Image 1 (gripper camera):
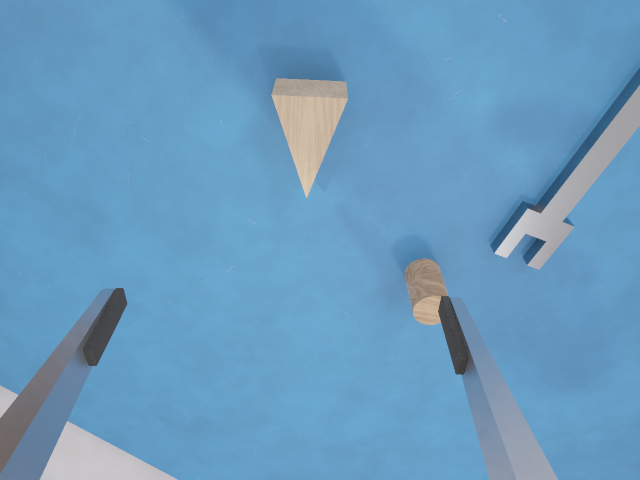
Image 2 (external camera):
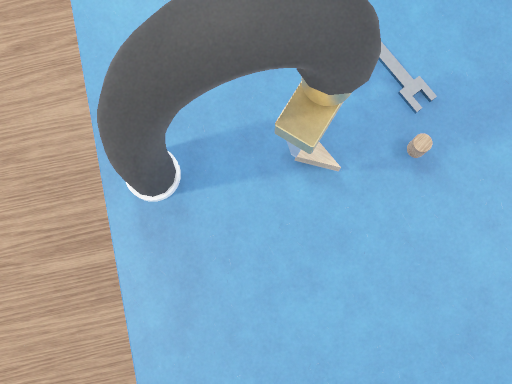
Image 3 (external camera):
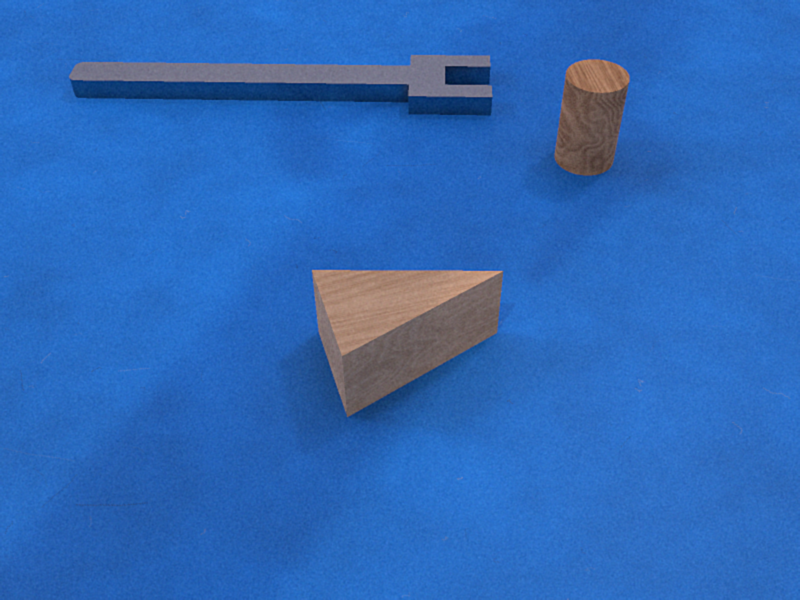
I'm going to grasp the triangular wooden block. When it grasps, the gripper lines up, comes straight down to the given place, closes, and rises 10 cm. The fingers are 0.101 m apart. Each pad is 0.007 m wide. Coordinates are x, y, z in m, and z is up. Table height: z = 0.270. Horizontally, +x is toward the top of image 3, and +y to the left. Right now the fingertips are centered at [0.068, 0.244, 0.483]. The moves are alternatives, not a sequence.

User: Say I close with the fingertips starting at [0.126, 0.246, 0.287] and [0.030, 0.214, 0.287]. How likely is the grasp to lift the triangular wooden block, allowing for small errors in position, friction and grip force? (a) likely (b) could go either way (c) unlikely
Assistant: a

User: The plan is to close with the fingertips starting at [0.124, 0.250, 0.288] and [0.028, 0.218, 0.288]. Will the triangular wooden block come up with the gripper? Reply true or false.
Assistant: true

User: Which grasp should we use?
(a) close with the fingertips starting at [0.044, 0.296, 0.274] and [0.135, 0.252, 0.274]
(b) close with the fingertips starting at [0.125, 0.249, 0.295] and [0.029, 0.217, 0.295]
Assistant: (b)

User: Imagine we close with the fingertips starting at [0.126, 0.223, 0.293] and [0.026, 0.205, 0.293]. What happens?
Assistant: It's held firmly, and lifts cleanly.

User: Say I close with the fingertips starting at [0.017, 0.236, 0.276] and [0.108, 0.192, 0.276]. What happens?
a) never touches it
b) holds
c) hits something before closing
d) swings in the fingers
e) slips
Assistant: b

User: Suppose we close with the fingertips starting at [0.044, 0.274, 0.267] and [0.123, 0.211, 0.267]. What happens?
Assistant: A finger hits the table on the way in.

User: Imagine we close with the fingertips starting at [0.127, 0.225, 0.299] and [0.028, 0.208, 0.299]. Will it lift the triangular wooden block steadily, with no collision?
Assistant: Yes

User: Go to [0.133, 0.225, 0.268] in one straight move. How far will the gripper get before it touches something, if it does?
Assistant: About 0.187 m
